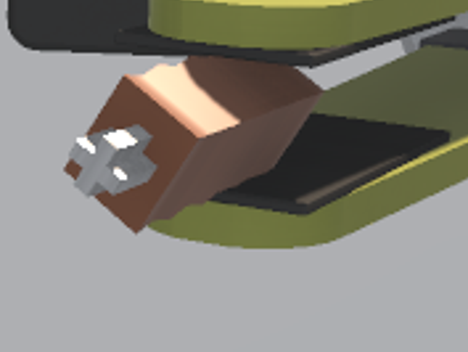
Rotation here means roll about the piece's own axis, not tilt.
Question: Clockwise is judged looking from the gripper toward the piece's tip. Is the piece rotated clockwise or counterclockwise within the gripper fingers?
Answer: counterclockwise
